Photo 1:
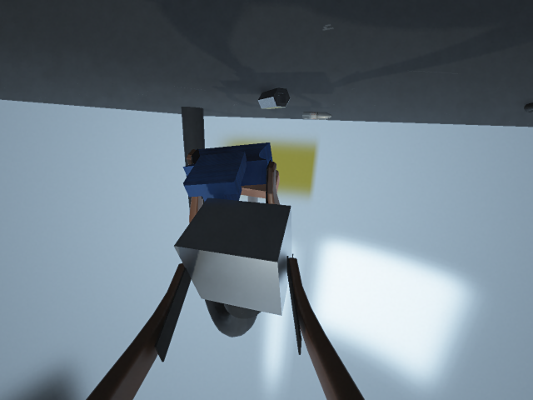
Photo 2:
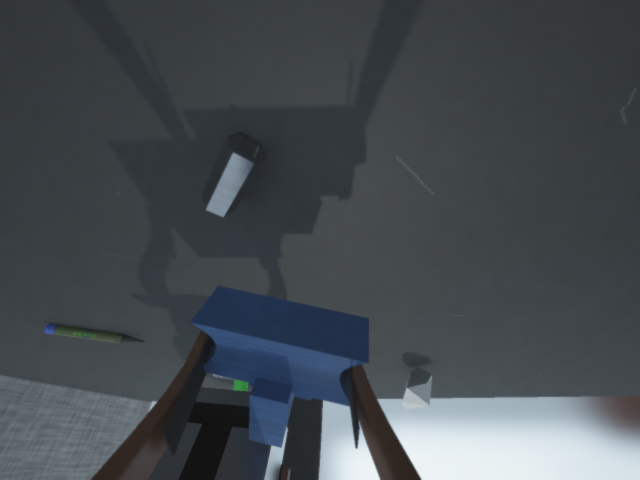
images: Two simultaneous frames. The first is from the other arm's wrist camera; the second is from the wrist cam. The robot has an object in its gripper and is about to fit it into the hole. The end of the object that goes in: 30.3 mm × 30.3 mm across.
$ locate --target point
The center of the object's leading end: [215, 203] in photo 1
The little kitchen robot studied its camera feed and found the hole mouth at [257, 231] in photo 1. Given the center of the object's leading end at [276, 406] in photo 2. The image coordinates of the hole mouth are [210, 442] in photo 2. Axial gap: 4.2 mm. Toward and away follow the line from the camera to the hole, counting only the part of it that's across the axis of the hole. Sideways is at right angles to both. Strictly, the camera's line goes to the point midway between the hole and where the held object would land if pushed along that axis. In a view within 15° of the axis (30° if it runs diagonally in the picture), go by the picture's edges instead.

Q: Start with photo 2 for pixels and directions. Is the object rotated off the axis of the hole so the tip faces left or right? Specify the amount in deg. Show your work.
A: Tip at [276, 406]
50 mm back along its center line: [284, 329]
If it were straight, that would be at [262, 328]
The difference has a component of 19.3 px right
At about 2.9 px/mm, that's 19.3 / 2.9 = 6.7 mm
Its rear end leans asin(6.7 / 50) = 8° that way, so its tip points left
Answer: left, 8 degrees
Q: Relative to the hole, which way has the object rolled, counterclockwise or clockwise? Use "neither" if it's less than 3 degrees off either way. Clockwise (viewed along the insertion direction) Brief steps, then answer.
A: Across its tip, its midline runs from [245, 399] to [307, 414]
Matched to the hole, that would run from [244, 401] to [308, 412]
So it's rolled about 4° clockwise
Answer: clockwise
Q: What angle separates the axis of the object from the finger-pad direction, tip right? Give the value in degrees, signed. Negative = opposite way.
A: -8
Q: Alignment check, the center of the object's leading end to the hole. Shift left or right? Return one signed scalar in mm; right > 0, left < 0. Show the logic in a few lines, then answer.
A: Tip at [276, 406], hole at [210, 442]
Gap along the axis ≈ 4.2 mm
Pushed straight in, it lands at [277, 412]
Its miss has a component of 73.9 px right
Scale that way ≈ 2.6 px/mm
Offset = 73.9 / 2.6 = 28.4 mm
Answer: -28.4
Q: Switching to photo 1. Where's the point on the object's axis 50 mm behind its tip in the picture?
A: [233, 160]
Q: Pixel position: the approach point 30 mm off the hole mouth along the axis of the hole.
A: [269, 199]
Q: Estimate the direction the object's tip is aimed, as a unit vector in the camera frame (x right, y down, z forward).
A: [-0.09, 0.64, -0.76]
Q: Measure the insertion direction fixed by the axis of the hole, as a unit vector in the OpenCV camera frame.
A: [-0.24, 0.62, -0.74]
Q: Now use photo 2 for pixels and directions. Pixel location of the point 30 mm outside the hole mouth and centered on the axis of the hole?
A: [192, 401]
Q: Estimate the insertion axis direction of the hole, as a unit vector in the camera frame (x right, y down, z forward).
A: [0.01, 0.86, 0.51]
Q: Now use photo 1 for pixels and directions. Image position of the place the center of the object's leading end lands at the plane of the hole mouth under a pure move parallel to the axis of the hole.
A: [212, 208]
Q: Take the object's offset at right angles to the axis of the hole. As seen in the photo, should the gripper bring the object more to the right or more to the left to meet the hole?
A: It should bring it more to the right.
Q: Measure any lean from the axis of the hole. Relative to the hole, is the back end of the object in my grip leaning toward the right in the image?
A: No
